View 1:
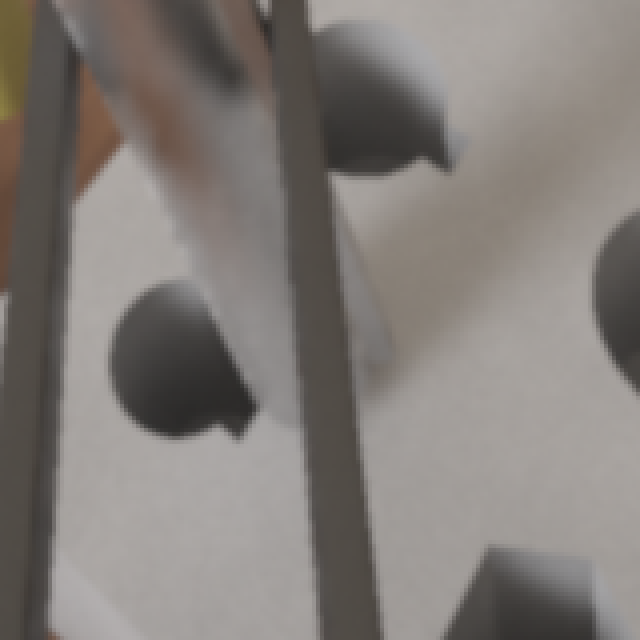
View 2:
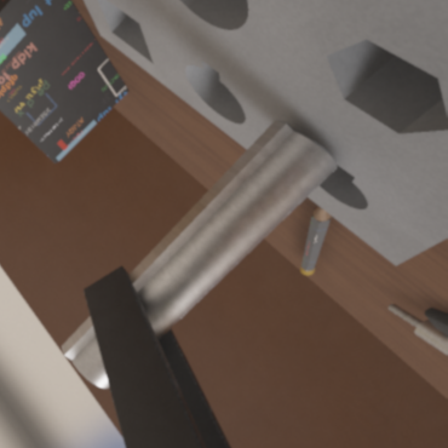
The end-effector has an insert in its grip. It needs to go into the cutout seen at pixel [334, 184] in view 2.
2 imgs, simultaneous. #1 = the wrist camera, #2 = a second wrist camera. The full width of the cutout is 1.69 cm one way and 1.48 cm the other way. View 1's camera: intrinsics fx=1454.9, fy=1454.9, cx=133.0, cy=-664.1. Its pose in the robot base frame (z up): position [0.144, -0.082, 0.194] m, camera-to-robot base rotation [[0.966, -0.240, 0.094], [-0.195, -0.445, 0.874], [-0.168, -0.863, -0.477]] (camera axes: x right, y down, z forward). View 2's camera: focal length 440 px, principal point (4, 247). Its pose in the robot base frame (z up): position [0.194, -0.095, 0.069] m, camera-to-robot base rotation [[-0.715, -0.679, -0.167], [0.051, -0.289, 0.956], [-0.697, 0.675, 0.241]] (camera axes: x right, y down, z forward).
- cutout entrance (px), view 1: (180, 355)
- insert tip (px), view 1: (309, 358)
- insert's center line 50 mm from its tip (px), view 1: (163, 41)
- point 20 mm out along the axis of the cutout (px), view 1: (147, 243)
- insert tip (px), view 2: (308, 146)
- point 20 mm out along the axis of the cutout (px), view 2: (255, 248)
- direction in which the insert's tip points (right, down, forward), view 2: [0.60, -0.74, -0.30]
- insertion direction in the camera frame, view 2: [0.70, -0.68, -0.24]
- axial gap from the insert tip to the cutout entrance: 1.0 mm
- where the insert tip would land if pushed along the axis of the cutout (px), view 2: (312, 143)
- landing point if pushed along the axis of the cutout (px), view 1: (310, 363)

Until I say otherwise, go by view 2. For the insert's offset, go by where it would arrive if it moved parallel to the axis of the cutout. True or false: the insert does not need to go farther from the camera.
False

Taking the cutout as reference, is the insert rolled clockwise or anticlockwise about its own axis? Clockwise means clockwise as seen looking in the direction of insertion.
anticlockwise

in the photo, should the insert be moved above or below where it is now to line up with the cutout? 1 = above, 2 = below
2

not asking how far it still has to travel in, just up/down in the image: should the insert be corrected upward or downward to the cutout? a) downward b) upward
a

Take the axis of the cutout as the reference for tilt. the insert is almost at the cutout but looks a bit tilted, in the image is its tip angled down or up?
its tip is angled up.

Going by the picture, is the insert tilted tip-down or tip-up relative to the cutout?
tip-up

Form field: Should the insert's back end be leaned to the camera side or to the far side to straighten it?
The back end should be leaned 6° to the camera side.

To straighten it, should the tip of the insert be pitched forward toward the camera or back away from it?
The tip should be pitched back away from the camera.

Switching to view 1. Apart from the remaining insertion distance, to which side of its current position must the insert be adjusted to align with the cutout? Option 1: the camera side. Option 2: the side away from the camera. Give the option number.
2

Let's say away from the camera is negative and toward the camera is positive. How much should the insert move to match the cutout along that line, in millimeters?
-4.3 mm

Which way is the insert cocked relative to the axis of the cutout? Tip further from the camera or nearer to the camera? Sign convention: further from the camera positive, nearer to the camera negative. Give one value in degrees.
-3

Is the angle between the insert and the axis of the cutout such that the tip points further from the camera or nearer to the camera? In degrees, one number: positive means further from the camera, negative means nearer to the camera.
-3
